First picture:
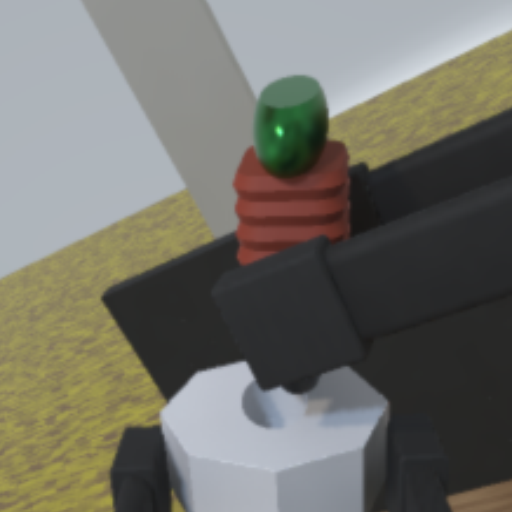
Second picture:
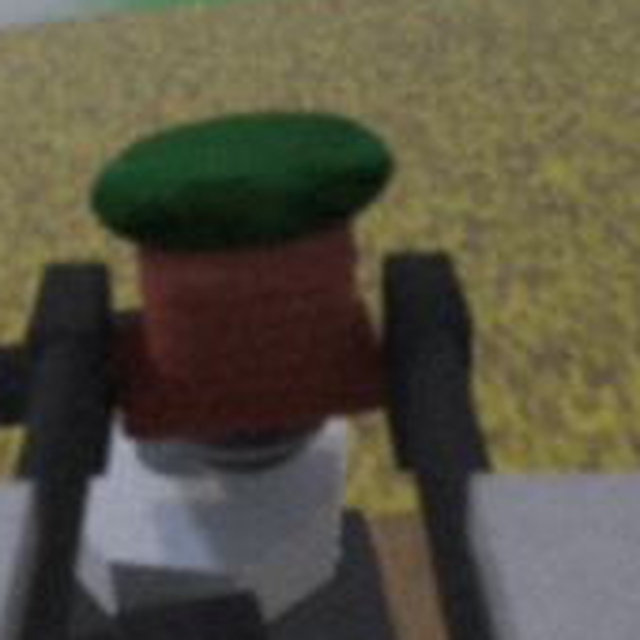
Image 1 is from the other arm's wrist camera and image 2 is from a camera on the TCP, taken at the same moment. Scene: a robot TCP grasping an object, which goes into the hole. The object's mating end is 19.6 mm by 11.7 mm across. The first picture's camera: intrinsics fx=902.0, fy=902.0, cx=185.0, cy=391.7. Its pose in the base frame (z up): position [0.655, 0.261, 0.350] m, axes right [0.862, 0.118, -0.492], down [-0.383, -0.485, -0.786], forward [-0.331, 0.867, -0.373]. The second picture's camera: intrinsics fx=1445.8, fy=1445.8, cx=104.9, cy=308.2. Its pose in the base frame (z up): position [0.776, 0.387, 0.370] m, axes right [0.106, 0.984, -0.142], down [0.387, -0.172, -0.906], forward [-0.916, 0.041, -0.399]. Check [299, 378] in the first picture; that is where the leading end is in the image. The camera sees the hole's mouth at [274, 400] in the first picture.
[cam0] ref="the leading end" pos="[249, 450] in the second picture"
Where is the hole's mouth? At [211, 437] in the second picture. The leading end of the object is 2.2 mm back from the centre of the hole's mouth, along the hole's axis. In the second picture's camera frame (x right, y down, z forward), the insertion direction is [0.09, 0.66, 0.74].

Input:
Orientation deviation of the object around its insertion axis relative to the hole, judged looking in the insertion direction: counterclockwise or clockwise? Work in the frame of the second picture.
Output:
clockwise

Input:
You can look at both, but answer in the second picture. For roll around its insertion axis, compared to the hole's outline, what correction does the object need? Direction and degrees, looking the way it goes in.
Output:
Counterclockwise 7°

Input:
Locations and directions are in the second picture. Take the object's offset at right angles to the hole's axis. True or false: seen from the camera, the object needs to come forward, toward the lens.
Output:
False

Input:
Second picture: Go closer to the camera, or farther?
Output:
Farther.

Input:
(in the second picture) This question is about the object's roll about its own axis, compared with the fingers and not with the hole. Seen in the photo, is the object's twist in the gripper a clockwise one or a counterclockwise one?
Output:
It's a counterclockwise twist.

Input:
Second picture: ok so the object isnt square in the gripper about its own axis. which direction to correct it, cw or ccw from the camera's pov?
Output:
cw

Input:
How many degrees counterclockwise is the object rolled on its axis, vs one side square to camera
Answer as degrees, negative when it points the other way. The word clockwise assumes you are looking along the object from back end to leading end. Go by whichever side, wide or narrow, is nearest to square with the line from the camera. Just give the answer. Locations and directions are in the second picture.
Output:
7

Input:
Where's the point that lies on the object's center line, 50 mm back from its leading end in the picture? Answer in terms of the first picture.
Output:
[290, 100]

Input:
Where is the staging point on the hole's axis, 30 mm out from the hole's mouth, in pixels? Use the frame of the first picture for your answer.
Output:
[266, 244]

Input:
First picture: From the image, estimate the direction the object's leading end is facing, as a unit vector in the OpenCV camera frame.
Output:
[0.09, 0.87, 0.48]

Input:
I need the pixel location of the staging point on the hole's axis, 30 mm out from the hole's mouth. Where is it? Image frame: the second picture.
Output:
[200, 280]

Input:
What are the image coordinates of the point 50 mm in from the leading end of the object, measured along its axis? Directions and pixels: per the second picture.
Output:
[240, 155]

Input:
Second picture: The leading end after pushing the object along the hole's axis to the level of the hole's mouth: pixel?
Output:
[250, 460]

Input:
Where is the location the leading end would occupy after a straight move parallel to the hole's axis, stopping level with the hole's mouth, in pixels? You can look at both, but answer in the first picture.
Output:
[299, 388]
